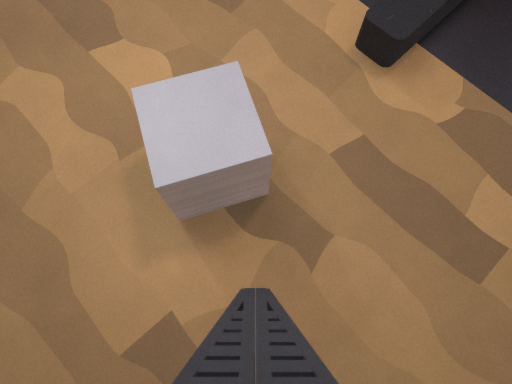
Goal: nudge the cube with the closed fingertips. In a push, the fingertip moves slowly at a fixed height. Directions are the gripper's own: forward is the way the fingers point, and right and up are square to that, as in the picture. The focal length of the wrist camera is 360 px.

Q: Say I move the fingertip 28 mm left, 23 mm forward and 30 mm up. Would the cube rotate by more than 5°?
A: Yes

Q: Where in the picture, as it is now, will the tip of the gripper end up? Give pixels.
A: (172, 177)

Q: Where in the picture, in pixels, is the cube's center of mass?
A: (206, 146)

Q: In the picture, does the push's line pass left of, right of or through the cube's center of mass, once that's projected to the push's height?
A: Left of it

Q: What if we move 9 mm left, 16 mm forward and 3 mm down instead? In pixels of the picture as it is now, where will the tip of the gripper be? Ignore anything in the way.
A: (228, 276)

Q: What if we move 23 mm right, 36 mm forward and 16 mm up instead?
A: (314, 203)

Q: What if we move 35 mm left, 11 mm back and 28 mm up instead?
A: (111, 221)

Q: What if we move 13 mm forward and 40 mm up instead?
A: (255, 155)

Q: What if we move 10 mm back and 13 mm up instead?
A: (255, 275)
